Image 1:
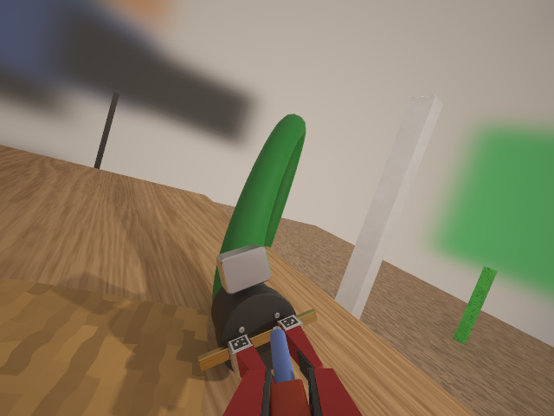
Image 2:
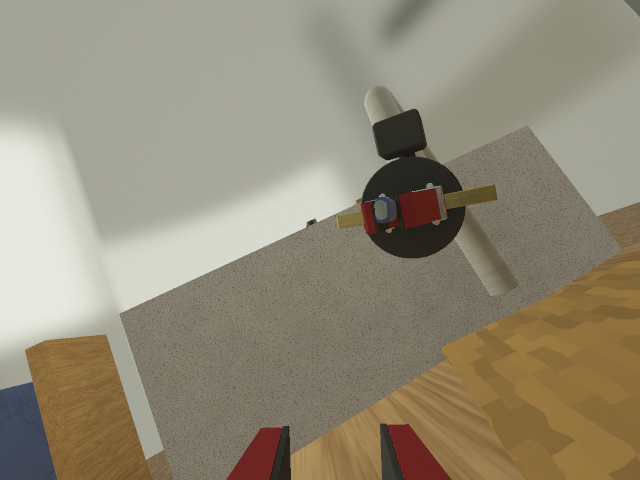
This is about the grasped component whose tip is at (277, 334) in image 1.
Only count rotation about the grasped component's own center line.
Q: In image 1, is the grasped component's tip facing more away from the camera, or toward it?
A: Away
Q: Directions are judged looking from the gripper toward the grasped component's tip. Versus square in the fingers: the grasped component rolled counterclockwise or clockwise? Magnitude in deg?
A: Counterclockwise, 5 degrees
